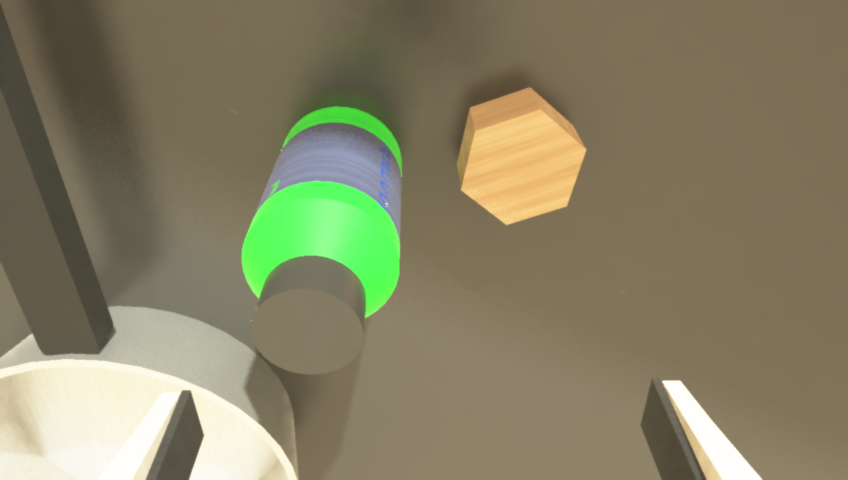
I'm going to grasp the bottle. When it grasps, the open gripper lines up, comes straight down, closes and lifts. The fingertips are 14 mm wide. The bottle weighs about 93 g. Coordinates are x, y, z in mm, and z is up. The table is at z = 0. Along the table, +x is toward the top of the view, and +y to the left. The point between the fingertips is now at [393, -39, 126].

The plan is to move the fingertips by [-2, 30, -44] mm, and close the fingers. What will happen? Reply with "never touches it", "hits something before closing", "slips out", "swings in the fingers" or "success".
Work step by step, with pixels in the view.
Open fingertips: [132, 292] and [481, 285]
Their height above the table: 81 mm
Way in: clear.
The fingers overlap it by 16 mm from their tips.
Width at the pads: 28 mm
Once gripped, the pads press on it head-on.
Weight: about 93 g
Center of mass: [330, 220], 2 mm horizontally from the middle of where it's gripped
The pads can hold that.
Answer: success
